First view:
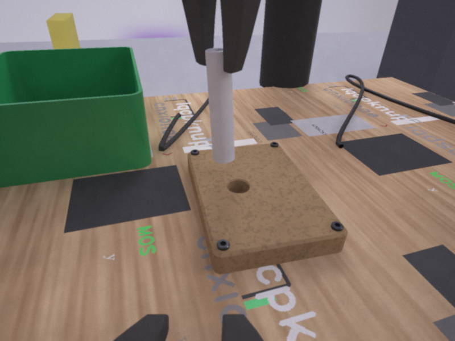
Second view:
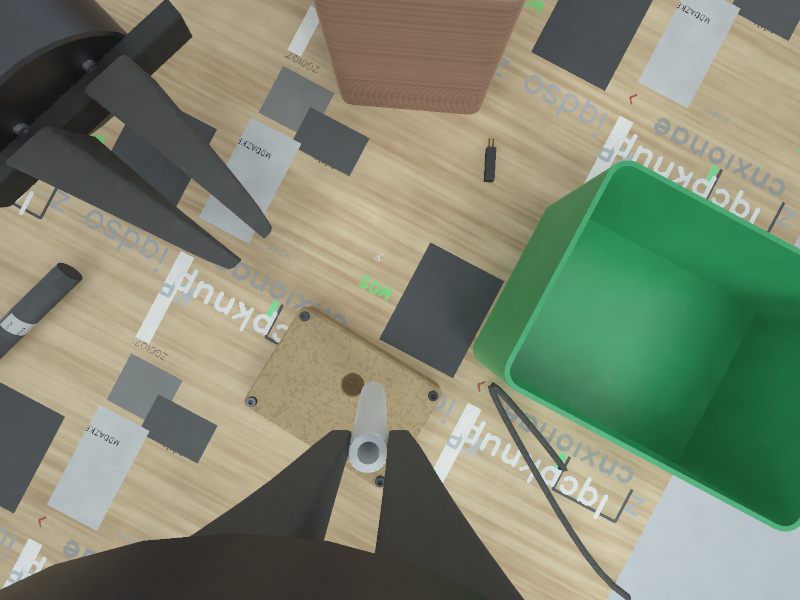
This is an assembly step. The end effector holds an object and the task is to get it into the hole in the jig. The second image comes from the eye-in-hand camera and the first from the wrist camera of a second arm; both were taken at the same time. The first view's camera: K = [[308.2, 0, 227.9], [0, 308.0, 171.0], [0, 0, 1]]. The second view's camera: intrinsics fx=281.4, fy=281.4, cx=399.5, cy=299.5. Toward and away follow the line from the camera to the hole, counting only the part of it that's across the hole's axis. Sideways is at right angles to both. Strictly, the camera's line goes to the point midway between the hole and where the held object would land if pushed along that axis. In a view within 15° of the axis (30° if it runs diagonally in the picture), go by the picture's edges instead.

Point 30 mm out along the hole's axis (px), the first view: (240,142)
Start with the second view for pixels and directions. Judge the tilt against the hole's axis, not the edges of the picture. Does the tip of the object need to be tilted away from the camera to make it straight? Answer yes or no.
no
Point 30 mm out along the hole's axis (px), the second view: (342,402)
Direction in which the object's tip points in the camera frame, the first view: [0.04, 0.86, 0.51]
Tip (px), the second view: (373,393)
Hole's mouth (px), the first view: (238,185)
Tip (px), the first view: (223,158)
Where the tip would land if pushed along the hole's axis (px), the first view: (223,176)
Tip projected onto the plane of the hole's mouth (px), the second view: (375,386)
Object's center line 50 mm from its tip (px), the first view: (219,76)
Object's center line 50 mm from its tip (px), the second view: (369,434)
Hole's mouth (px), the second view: (352,384)
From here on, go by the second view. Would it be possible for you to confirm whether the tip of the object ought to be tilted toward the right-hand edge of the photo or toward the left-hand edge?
It ought to be tilted toward the right-hand edge.
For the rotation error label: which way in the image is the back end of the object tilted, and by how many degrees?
Right, 3°
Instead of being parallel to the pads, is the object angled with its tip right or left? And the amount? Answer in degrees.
Left, 4 degrees
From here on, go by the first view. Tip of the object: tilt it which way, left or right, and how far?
4° to the left
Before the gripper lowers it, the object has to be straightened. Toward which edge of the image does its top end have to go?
Right
